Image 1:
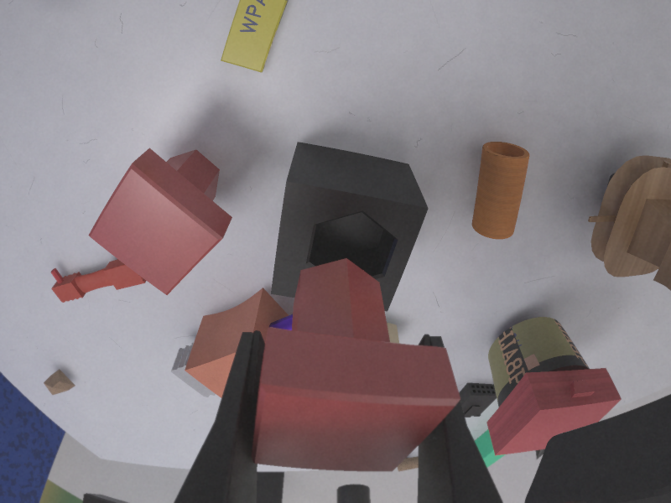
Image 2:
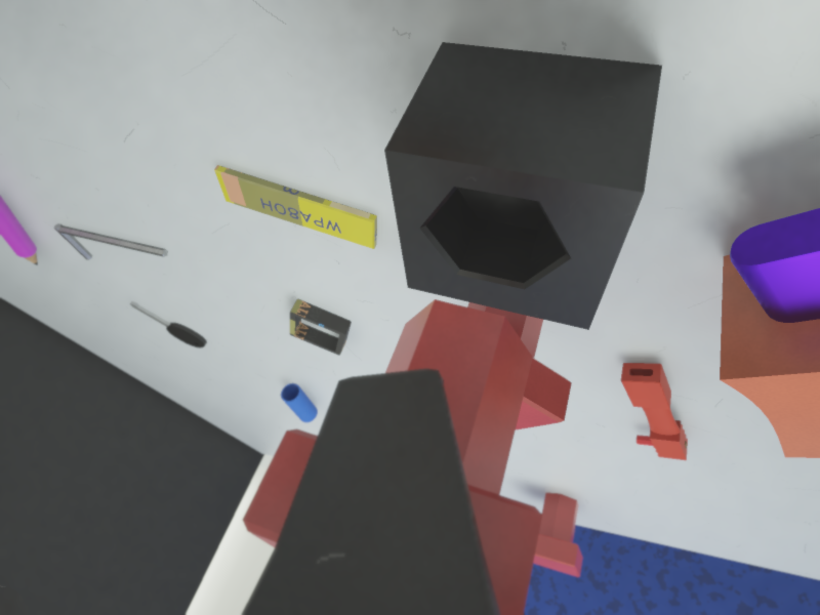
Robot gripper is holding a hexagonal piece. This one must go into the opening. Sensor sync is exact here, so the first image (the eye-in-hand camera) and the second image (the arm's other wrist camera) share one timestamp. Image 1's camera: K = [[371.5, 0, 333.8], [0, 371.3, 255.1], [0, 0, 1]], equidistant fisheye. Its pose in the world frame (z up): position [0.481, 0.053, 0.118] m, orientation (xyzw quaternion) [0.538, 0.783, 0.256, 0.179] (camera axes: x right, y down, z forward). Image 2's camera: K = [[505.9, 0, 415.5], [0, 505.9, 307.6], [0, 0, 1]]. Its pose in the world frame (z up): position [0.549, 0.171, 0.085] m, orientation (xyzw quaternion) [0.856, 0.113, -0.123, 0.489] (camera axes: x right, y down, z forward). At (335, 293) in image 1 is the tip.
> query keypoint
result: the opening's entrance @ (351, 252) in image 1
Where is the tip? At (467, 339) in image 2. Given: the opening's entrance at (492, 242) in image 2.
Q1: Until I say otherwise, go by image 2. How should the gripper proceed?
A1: Swing the hexagonal piece's rear end 2.0° further from the camera, pivoting on its tip. Shift the hexagonal piece 5 mm nearer to the camera. Then slide it straight in.
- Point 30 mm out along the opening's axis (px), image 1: (354, 314)
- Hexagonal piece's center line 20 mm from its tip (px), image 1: (338, 345)
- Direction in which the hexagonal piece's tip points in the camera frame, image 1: [-0.03, -0.60, 0.80]
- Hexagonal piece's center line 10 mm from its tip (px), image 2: (453, 382)
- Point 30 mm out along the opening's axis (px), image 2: (452, 362)
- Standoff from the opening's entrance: 22 mm
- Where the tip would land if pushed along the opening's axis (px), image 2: (493, 258)
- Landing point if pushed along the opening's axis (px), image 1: (335, 250)

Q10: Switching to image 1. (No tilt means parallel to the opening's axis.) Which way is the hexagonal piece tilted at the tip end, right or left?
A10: Left

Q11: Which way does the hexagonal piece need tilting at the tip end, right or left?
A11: Right

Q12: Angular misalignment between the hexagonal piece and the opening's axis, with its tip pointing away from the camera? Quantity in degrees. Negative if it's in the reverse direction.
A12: -0.7

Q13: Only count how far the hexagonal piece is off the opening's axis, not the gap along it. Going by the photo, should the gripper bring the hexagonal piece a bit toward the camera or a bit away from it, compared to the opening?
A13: A bit away from the camera, 1 mm.

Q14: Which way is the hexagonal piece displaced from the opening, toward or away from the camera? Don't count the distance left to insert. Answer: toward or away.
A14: toward
